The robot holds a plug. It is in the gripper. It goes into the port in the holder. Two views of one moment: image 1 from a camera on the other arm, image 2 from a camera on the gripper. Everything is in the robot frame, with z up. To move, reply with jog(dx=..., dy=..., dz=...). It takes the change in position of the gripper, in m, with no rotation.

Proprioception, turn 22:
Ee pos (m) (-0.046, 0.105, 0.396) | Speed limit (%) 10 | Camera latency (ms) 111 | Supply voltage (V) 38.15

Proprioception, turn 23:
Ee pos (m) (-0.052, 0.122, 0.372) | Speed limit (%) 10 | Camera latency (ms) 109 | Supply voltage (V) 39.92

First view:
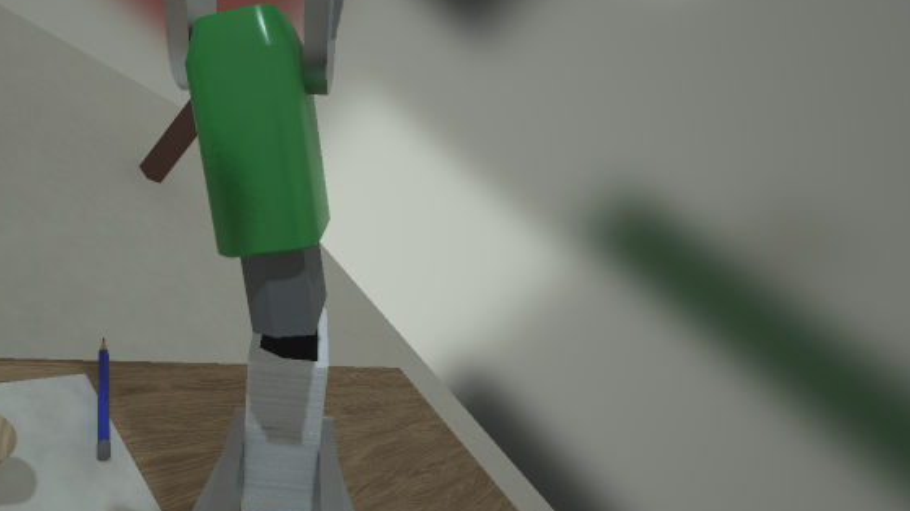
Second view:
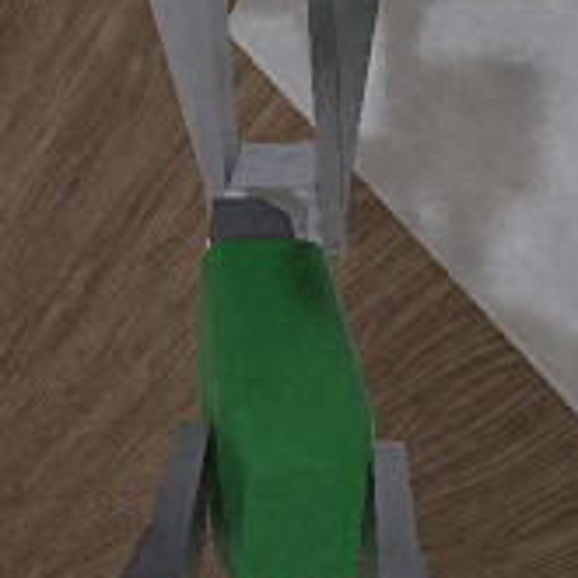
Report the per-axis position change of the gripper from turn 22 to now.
(-0.006, 0.017, -0.024)
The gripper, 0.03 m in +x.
jog(dx=0.030, dy=0.000, dz=0.000)
